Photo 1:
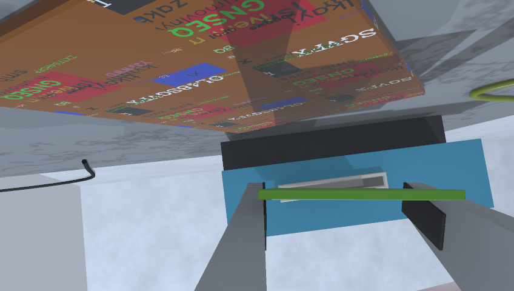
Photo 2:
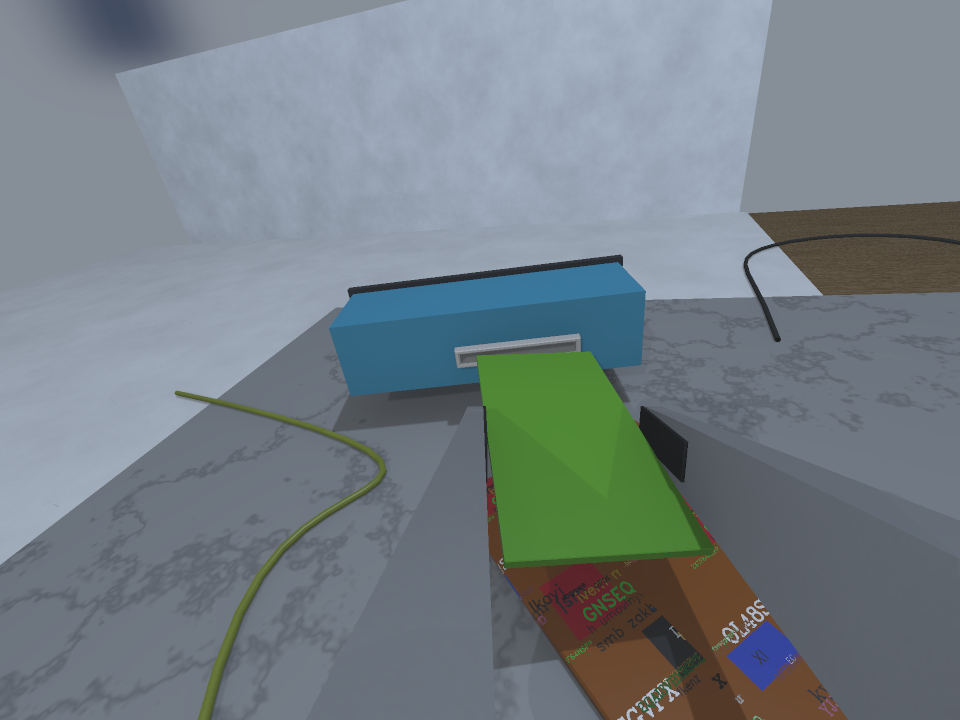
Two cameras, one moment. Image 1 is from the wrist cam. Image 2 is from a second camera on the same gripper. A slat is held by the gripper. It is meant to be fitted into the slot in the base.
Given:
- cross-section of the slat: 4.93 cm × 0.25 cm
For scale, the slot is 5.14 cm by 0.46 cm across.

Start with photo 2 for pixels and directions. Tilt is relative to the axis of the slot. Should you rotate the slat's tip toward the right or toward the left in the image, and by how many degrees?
Toward the right, 4°
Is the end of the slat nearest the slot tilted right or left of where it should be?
left
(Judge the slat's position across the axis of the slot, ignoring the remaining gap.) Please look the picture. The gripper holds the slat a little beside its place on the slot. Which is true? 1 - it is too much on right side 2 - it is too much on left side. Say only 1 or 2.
1
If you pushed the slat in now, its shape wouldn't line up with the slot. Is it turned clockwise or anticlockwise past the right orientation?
It's turned clockwise past it.
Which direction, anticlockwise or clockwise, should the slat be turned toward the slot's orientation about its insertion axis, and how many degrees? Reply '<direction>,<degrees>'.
anticlockwise,7
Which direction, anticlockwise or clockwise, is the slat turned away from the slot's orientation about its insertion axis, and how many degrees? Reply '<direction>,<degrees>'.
clockwise,7
